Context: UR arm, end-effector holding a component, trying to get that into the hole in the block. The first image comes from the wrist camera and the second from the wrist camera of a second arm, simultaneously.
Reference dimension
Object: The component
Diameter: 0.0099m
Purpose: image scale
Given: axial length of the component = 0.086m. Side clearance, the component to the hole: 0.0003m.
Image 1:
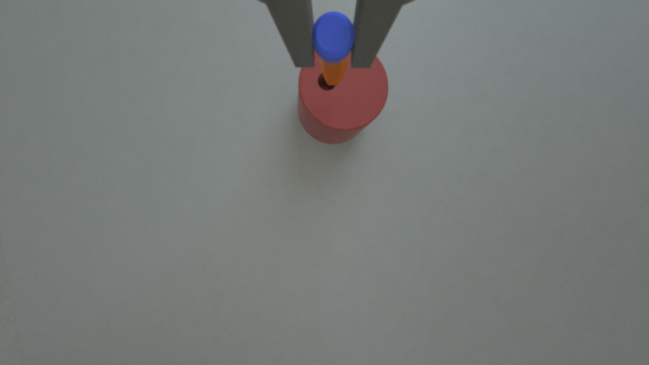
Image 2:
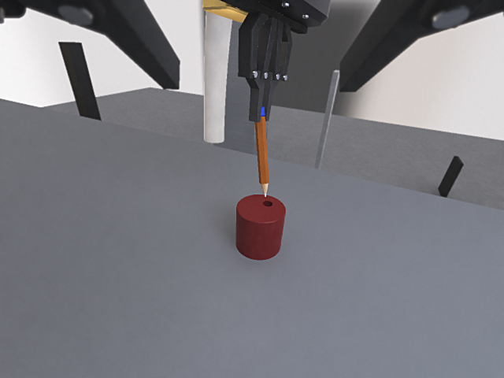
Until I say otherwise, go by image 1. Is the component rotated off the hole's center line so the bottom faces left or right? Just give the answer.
Right
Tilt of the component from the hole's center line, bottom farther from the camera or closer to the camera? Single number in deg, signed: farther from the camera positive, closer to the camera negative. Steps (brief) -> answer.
Bottom at (333, 79)
50 mm back along its center line: (333, 62)
If it were straight, that would be at (352, 25)
The difference has a component of 38.5 px closer to the camera
At about 2.81 px/mm, that's 38.5 / 2.81 = 13.7 mm
Its top leans asin(13.7 / 50) = 16° that way, so its bottom points farther from the camera
Answer: 16
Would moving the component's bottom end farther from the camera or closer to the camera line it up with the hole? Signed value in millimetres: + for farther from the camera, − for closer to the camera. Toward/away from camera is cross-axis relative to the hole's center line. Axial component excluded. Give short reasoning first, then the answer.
Image 1: bottom at (333, 79), hole at (327, 80)
Image 2: bottom at (265, 196), hole at (267, 203)
Let g be the gap along the axis, d the offset away from image 1's camera, and s the offset to the right in image 1
s ≈ 3.0 mm
In image 1 it looks 1.8 mm out along the axis: 0.36 g + 0.93 d - 0.02 s = 1.8
In image 2 it looks 6.7 mm out along the axis: 0.83 g - 0.4 d - 0.39 s = 6.7
Solving: g = 8.8 mm, d = -1.4 mm
Answer: 1.4
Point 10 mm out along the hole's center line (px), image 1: (329, 73)
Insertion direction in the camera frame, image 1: [-0.10, 0.02, 0.99]
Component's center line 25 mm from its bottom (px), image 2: (263, 172)
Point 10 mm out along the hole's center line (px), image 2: (268, 195)
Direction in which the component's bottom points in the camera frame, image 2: [0.08, 0.95, 0.29]
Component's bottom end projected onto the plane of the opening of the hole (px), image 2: (264, 203)
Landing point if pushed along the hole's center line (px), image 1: (331, 85)
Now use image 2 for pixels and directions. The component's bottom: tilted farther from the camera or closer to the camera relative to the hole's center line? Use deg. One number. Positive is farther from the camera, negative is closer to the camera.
-14
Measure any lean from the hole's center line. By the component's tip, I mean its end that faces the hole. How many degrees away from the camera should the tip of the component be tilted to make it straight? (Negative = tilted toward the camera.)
14°
